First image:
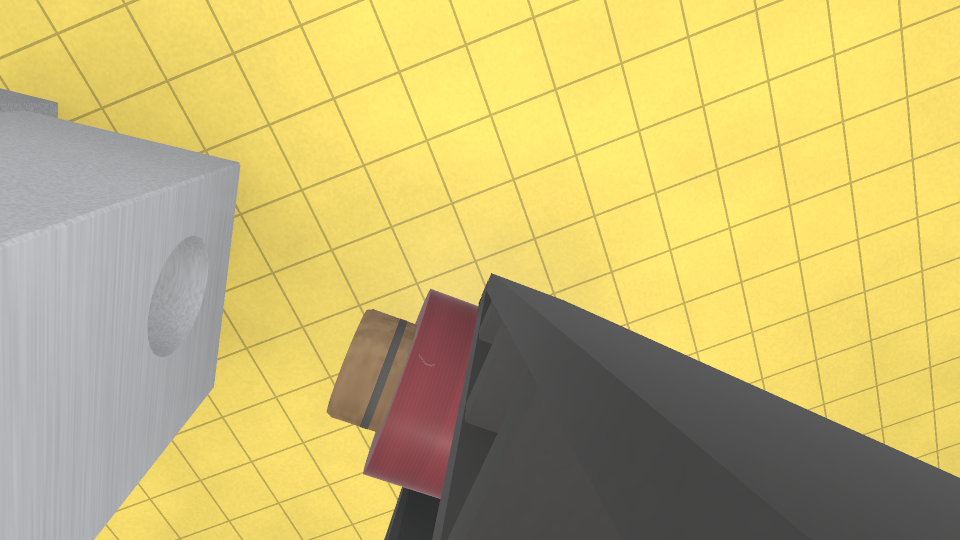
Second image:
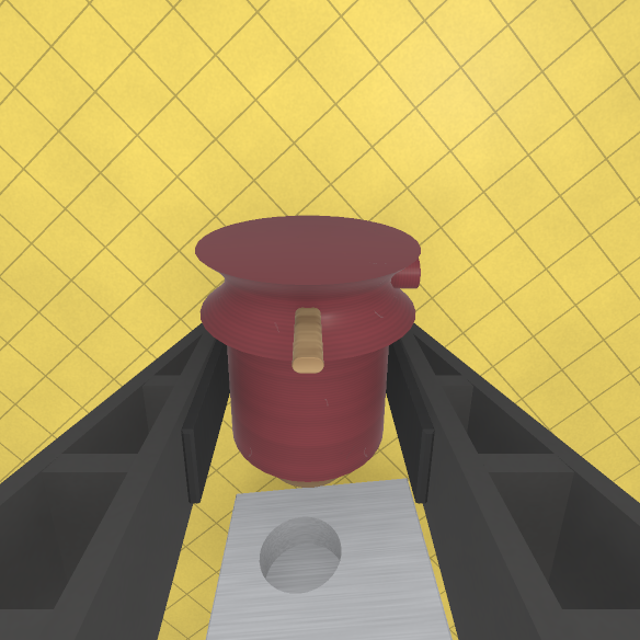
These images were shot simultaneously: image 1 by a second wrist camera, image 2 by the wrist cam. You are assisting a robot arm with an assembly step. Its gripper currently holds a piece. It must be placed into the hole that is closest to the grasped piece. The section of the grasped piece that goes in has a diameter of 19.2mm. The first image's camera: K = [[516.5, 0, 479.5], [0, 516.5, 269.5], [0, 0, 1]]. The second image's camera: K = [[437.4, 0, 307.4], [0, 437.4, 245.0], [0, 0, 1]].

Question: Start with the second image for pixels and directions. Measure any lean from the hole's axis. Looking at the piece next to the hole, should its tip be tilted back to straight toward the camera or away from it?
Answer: Its tip should be tilted back toward the camera.
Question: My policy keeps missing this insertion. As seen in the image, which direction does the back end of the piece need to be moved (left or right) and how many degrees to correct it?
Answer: Left, 6 degrees
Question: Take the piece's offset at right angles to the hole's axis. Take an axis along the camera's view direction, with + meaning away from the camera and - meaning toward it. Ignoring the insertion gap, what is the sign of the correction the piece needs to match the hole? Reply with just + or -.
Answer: +
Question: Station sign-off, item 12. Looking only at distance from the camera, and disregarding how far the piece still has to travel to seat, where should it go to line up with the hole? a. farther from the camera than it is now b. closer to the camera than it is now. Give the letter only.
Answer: a
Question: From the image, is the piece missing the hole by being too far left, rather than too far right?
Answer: No
